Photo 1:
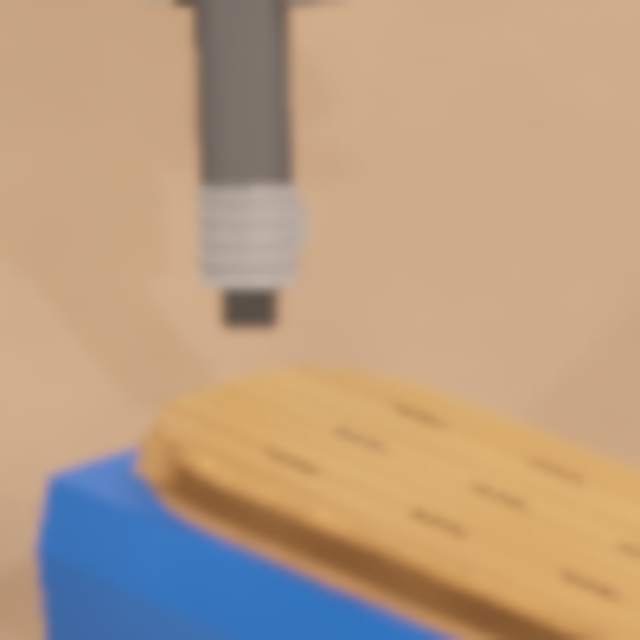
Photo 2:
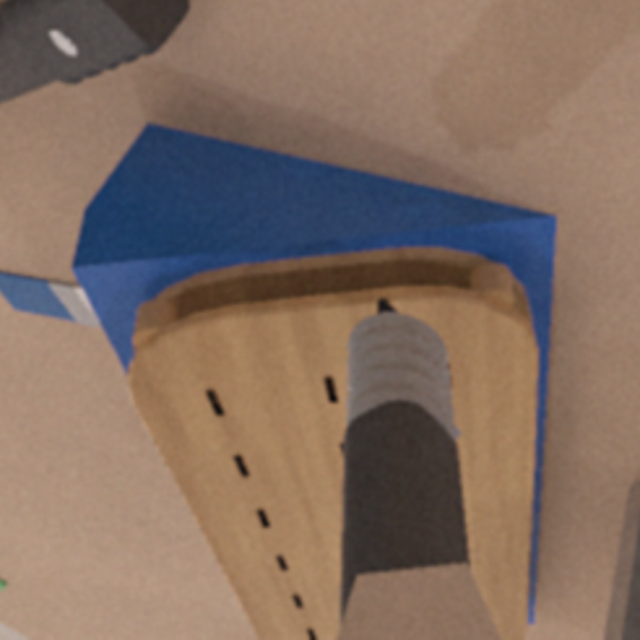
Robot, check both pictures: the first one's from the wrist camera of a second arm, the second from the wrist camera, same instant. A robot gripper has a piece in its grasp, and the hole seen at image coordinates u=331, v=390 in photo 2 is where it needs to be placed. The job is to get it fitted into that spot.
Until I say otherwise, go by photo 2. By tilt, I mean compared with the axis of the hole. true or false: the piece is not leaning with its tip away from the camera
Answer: false
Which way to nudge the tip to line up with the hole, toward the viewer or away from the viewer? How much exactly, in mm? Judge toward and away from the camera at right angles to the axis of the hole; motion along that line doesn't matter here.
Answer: 22.8 mm away
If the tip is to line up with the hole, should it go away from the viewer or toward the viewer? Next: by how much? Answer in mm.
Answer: 22.8 mm away
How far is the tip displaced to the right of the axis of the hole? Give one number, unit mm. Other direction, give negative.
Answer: 8.1
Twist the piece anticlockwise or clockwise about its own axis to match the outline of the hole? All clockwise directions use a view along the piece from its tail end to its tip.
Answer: clockwise
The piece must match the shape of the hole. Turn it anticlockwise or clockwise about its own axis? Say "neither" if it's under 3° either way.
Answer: clockwise
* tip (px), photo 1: x=250, y=327
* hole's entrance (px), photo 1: x=359, y=438
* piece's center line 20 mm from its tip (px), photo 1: x=245, y=154
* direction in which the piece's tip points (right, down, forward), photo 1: [0.02, 0.93, 0.36]
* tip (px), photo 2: x=396, y=316
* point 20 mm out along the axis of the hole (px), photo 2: x=332, y=558
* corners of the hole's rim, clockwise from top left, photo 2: x=322, y=376, x=333, y=375, x=339, y=402, x=329, y=403
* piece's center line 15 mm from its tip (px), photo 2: x=401, y=428
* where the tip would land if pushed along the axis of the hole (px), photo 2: x=394, y=284
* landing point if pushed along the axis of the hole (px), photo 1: x=243, y=361
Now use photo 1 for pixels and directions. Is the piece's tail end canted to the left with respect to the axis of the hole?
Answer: yes
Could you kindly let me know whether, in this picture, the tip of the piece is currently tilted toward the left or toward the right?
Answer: The tip is tilted toward the right.
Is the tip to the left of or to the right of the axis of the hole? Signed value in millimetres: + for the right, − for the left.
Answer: -15.2
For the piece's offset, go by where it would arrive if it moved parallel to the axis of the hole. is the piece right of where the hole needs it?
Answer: no
